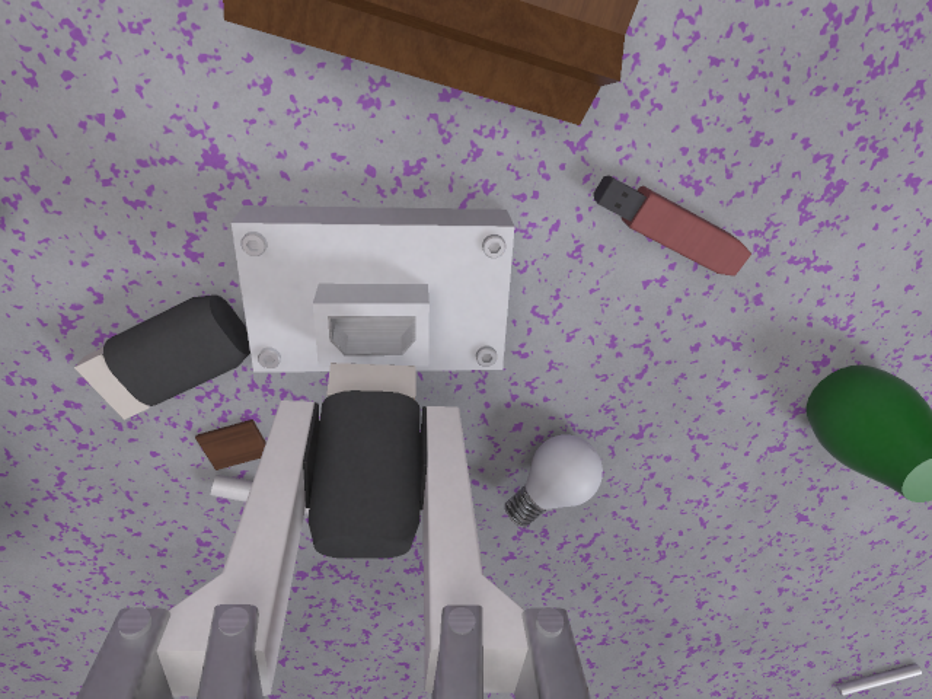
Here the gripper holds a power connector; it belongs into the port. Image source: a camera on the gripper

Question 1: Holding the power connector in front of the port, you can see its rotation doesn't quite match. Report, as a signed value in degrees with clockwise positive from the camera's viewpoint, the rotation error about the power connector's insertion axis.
+3.2 degrees

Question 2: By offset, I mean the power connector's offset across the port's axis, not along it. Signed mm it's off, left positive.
-1.1 mm

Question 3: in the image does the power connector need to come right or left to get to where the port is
left

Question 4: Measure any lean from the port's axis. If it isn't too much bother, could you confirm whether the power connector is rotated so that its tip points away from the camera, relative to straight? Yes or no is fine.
No

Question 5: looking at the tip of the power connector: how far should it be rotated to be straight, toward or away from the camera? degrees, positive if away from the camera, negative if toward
+22.0°

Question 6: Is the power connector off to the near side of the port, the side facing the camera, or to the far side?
far
